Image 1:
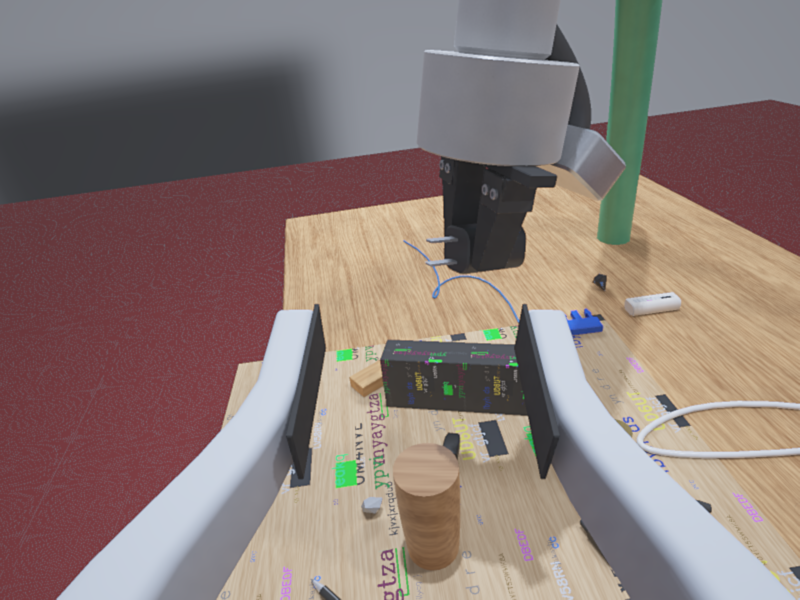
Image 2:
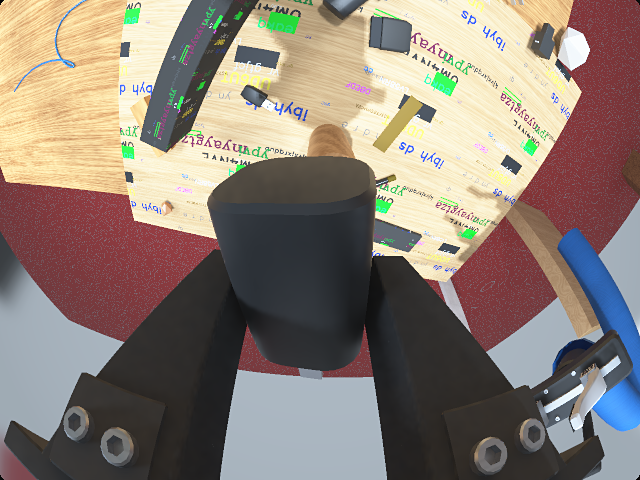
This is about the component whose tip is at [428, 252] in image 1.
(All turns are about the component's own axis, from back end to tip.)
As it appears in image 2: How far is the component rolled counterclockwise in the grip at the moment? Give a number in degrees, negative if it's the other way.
-10
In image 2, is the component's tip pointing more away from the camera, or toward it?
away
